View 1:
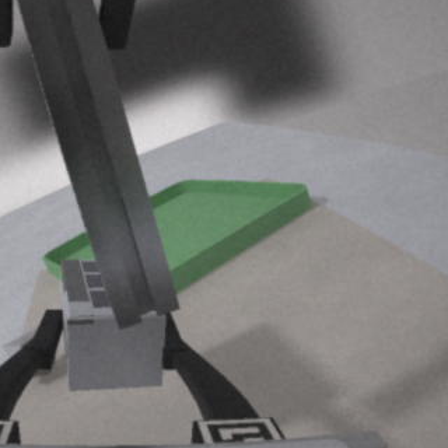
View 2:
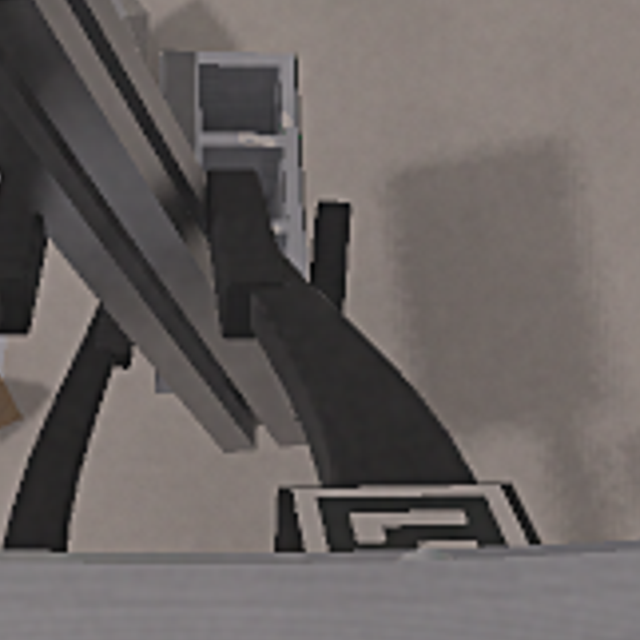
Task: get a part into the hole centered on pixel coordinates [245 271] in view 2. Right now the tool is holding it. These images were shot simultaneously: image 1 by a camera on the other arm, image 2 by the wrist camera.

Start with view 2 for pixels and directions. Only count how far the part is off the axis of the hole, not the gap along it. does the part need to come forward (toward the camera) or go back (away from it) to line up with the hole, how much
back, 28.0 mm

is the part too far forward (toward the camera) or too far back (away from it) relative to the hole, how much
too far forward, 28.0 mm

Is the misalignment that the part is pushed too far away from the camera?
No

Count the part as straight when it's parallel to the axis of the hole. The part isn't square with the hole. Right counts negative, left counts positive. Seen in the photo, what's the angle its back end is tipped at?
18°

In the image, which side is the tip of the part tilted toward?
Right

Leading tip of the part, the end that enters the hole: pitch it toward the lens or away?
Toward the lens

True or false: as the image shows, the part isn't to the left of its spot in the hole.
True
